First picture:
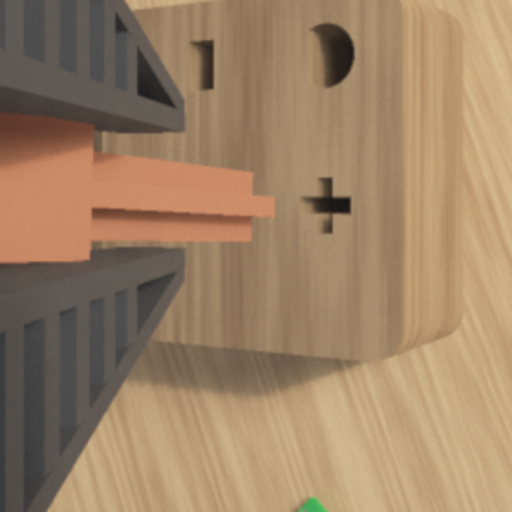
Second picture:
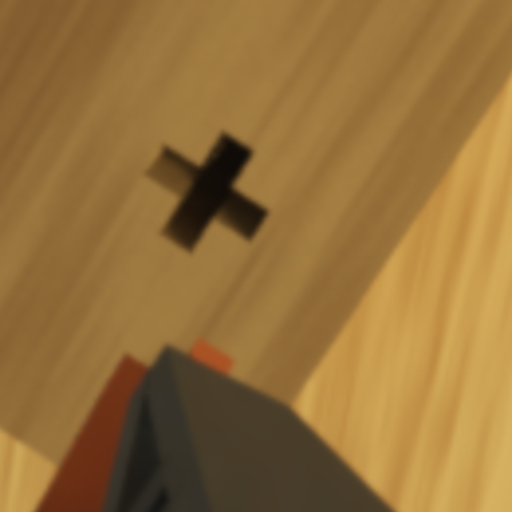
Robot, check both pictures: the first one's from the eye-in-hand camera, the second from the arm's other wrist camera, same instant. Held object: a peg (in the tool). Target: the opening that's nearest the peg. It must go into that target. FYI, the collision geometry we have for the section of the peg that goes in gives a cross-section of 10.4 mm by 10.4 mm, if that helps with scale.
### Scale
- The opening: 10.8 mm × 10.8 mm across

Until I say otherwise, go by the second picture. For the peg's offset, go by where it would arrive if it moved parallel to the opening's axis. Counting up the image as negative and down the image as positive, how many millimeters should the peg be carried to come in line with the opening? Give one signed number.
-3.4 mm
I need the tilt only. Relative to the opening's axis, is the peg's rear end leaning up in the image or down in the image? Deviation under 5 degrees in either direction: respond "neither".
neither
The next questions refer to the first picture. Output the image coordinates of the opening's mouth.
(324, 205)
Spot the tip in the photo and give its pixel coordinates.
(245, 207)
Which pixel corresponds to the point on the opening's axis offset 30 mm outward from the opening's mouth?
(244, 207)
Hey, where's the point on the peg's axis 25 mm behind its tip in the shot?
(153, 200)
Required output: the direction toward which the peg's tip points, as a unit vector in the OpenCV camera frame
[0.50, 0.05, 0.86]
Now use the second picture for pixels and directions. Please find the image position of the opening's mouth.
(206, 192)
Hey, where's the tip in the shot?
(179, 405)
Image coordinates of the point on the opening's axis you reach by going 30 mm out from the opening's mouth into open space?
(127, 300)
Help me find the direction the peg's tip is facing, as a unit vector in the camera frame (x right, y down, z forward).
[0.17, -0.31, 0.94]
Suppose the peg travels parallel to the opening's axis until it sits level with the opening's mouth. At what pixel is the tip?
(282, 236)
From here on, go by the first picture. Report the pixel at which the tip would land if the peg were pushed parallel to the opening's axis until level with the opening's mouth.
(360, 203)
